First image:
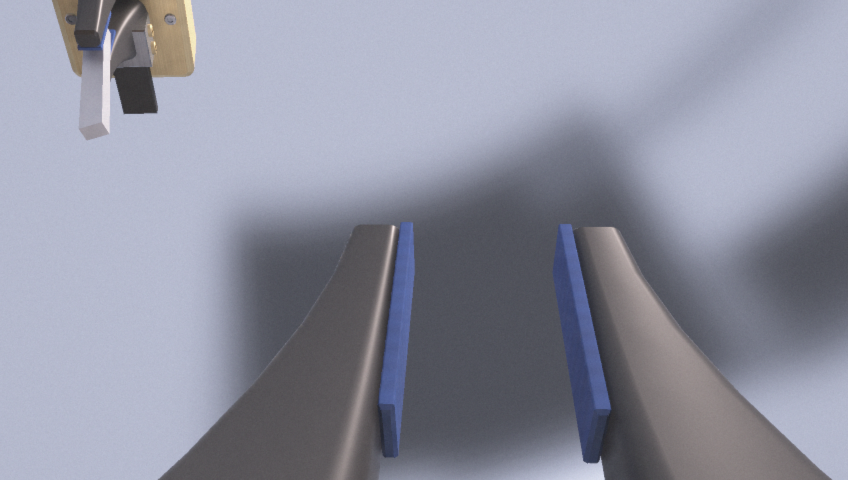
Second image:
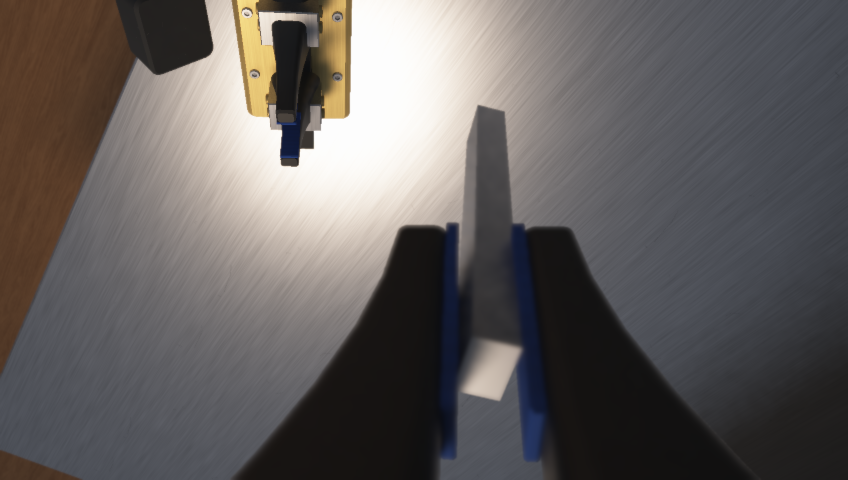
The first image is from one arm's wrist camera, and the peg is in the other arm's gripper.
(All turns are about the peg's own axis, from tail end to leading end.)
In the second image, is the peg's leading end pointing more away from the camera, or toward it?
away

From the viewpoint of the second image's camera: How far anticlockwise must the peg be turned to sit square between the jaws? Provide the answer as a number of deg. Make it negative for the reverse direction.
+14

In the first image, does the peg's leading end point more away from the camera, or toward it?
toward
